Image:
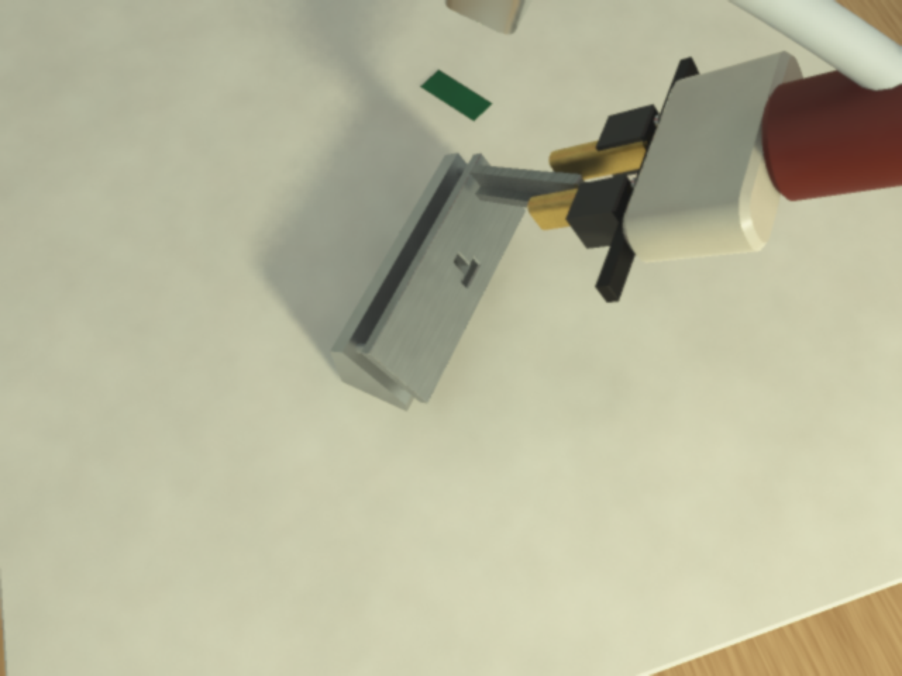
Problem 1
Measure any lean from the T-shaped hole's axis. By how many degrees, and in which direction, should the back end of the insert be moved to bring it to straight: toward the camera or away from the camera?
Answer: 10°, away from the camera
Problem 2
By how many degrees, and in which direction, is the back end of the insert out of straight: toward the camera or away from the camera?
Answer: 10°, toward the camera
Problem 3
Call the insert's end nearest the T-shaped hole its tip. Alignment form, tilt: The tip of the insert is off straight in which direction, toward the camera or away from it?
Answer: The tip is off straight by 10° away from the camera.
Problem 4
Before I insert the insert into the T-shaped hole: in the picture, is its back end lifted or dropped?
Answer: Dropped
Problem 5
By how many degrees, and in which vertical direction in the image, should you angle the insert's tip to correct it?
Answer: 10° down
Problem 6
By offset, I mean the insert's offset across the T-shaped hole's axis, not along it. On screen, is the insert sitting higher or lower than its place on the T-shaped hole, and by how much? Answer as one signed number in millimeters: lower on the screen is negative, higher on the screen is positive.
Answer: +43.8 mm
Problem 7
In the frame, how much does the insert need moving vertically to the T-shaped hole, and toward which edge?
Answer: 43.8 mm, toward the bottom edge
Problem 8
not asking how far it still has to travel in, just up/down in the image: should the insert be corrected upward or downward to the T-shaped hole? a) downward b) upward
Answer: a
